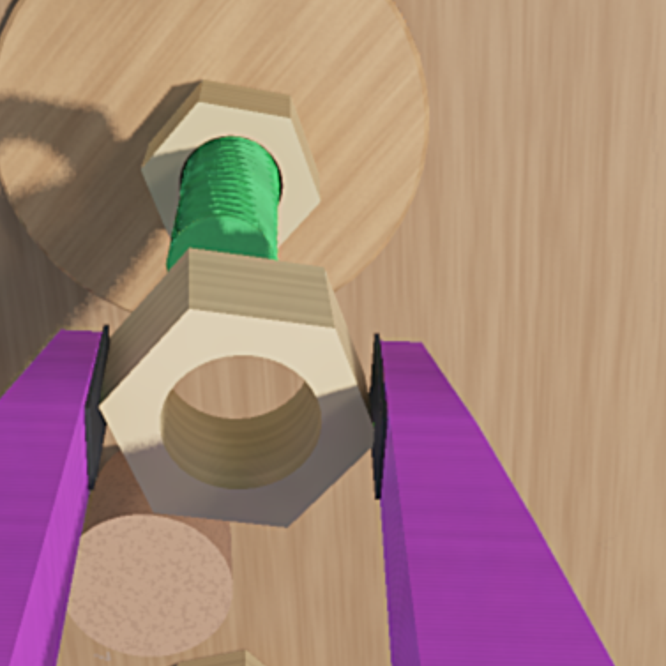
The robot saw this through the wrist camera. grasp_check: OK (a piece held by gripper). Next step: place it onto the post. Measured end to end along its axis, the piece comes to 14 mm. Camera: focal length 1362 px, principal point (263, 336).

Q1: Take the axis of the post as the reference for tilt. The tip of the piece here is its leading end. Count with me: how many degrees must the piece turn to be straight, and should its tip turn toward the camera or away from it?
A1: 4 degrees, away from the camera.

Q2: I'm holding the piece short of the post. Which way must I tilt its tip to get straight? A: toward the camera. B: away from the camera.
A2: B

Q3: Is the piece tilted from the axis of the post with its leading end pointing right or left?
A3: Left

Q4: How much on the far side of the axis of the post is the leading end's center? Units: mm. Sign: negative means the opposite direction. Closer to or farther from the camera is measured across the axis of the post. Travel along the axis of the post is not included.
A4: -5.7
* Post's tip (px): (221, 268)
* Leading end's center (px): (237, 356)
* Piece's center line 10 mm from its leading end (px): (239, 405)
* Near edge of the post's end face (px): (225, 220)
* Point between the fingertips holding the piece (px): (240, 367)
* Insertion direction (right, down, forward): [0.02, -0.44, 0.90]
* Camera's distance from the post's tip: 19.1 cm
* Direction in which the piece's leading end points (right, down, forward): [-0.05, -0.51, 0.86]
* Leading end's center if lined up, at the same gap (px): (205, 398)
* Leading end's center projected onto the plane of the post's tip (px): (247, 232)
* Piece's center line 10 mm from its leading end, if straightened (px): (233, 398)
